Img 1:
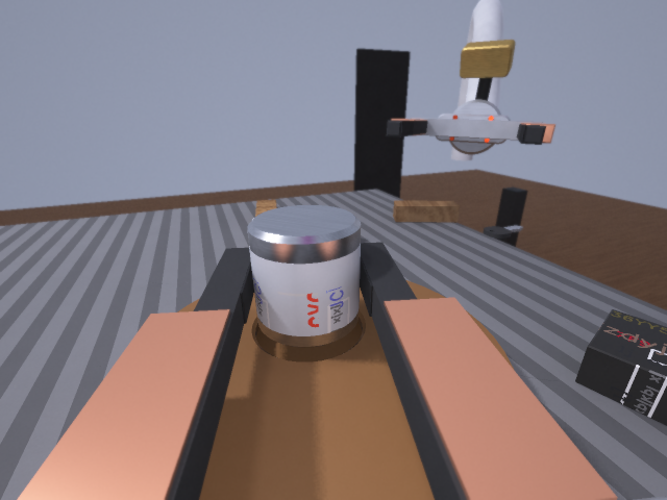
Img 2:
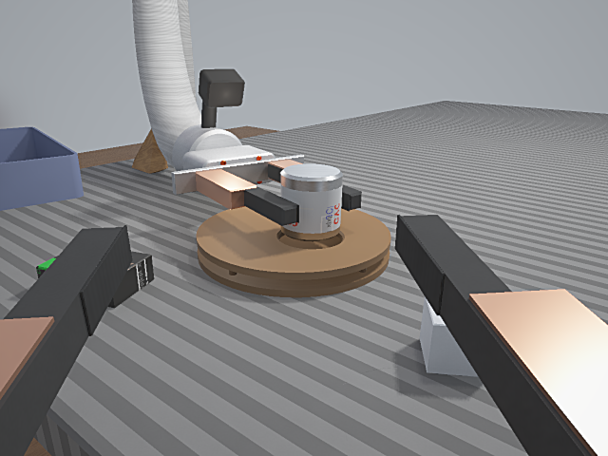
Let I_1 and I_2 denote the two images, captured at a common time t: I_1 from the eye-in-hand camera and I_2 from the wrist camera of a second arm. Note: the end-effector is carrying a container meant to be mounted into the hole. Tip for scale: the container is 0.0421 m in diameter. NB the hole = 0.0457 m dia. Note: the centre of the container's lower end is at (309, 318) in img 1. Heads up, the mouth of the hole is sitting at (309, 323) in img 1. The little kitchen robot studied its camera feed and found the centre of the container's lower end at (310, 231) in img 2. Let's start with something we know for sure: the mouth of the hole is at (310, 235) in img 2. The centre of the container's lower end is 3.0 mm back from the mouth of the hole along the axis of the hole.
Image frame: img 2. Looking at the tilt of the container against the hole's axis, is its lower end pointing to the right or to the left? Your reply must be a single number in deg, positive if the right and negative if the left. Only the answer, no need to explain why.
0

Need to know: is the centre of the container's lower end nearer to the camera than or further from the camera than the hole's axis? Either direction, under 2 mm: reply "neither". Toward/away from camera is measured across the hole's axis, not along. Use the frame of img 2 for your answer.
neither

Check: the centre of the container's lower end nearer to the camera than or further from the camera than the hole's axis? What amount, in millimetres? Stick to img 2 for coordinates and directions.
further, 0.7 mm
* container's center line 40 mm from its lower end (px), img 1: (304, 229)
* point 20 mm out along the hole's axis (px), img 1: (307, 282)
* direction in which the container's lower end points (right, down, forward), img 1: [0.01, 0.92, 0.39]
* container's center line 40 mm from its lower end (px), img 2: (311, 176)
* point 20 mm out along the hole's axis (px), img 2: (311, 208)
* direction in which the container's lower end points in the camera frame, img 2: [-0.02, 0.93, 0.36]
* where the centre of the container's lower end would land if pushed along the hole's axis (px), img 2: (310, 235)
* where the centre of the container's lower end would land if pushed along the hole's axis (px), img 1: (309, 324)
